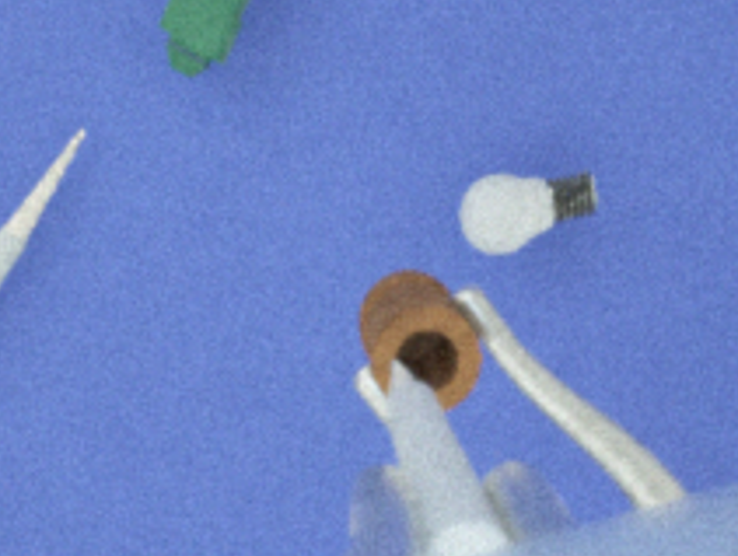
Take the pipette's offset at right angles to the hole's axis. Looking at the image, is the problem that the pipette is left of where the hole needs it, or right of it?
It's left of it.
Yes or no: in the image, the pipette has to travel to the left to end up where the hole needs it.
No
